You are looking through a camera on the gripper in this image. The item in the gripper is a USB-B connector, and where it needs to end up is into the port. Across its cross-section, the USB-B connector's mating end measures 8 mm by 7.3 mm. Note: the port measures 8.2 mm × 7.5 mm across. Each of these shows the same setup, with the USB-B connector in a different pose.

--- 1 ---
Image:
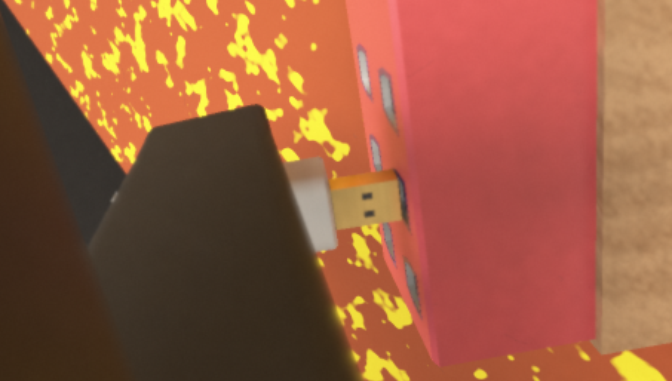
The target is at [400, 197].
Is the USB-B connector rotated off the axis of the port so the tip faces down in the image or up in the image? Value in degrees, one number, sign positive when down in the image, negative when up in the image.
3.0

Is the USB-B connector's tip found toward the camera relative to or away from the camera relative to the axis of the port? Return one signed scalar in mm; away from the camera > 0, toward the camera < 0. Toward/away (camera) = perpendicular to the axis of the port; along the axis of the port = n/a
-0.7

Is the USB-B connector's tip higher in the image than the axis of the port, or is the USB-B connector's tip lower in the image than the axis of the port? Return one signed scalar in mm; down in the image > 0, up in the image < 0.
-1.2
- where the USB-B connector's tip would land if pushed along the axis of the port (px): [399, 190]

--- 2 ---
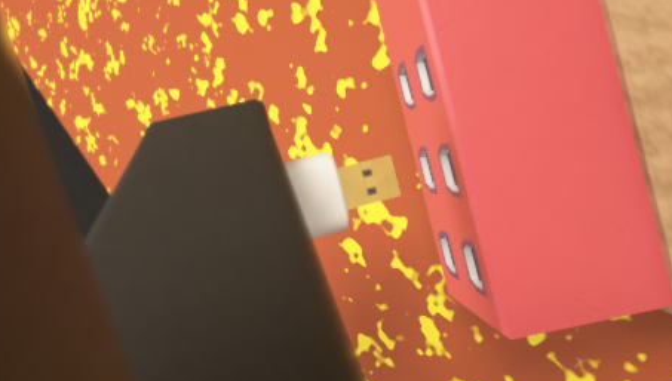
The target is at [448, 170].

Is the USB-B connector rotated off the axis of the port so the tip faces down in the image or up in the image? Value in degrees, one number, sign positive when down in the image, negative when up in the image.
-1.1

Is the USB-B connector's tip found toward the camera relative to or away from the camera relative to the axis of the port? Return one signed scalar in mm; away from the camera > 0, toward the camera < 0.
-0.7

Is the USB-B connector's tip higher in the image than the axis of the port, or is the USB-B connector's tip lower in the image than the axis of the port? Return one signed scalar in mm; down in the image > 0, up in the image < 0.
-1.7
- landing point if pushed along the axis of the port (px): [446, 161]

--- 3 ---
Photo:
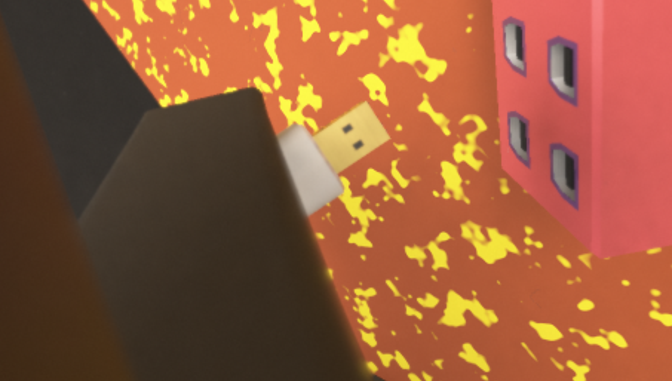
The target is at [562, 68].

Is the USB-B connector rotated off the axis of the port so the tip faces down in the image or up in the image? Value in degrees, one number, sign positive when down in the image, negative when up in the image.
-21.6

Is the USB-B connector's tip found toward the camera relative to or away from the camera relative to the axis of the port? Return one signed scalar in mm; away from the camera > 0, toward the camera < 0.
10.1

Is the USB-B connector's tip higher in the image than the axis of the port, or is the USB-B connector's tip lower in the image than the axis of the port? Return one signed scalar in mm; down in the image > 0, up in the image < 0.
1.4
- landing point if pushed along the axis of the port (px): [537, 82]

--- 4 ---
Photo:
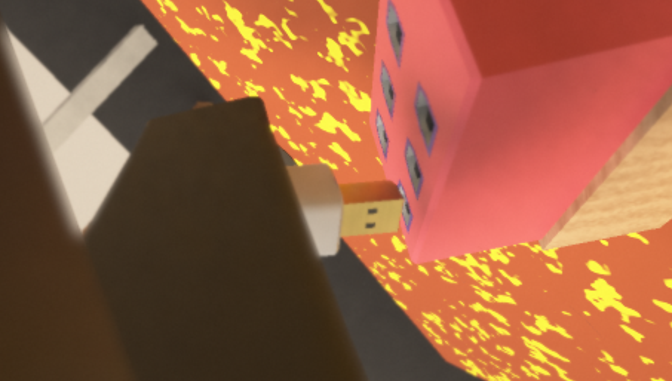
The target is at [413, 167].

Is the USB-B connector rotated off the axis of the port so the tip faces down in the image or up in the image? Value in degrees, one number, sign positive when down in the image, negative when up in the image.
6.8

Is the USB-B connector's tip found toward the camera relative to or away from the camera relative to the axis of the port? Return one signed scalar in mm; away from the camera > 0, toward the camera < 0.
-1.7

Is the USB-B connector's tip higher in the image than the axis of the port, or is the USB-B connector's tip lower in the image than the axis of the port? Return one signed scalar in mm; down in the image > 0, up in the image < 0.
6.0
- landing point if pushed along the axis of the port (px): [422, 197]

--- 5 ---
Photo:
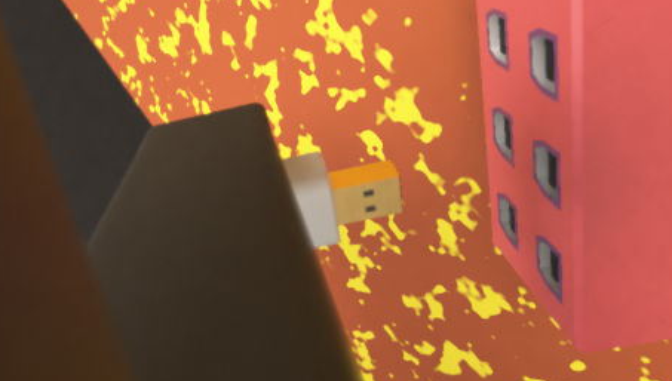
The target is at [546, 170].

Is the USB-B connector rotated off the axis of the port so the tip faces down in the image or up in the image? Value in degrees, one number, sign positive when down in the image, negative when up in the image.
0.0

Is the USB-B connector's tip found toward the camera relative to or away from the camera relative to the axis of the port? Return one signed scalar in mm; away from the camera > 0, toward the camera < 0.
5.6

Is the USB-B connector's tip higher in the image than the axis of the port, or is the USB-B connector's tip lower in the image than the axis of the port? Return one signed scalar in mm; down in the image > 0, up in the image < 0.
-3.1
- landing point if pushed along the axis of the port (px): [529, 155]
